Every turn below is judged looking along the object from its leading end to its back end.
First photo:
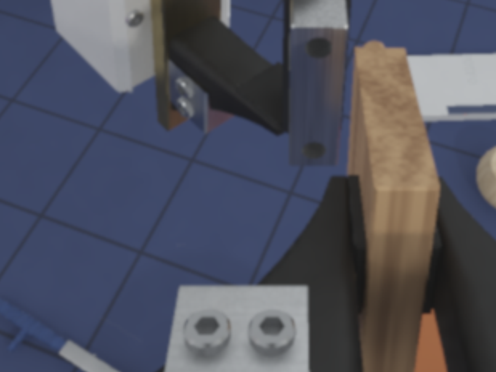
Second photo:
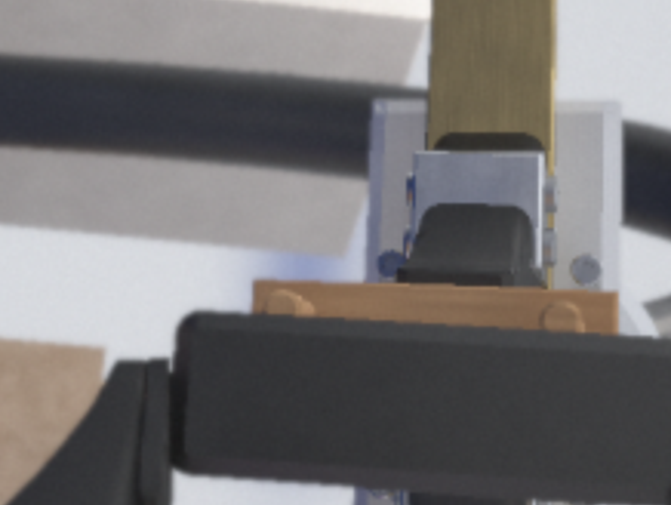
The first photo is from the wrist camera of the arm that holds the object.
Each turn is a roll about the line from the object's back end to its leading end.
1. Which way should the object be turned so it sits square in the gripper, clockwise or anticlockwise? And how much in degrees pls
0°
